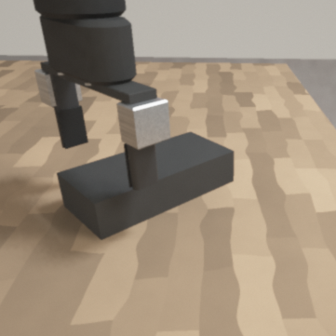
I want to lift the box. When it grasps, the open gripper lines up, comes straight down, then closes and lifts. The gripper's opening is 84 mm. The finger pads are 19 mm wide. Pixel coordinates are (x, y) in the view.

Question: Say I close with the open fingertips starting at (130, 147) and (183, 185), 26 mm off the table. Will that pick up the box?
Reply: Yes
